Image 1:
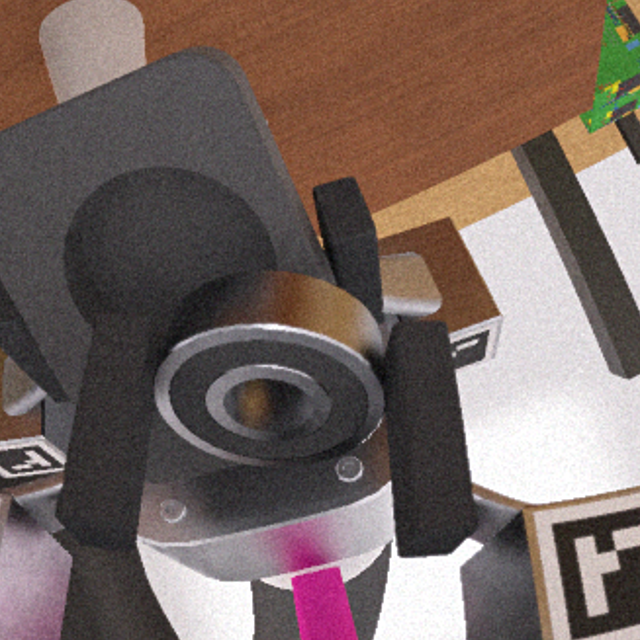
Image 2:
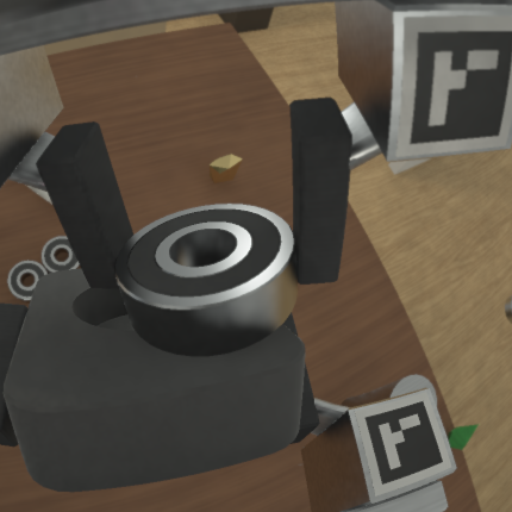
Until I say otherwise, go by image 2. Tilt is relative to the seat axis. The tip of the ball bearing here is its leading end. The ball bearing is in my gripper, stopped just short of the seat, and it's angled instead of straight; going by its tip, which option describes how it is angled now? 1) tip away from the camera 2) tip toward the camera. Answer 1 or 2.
1
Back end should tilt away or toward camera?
away
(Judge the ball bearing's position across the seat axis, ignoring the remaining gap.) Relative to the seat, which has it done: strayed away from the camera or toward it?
toward
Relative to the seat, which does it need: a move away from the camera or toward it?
away
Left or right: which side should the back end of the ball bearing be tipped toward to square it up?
Right
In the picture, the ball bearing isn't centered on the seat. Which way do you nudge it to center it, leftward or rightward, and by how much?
Leftward, 12.1 mm
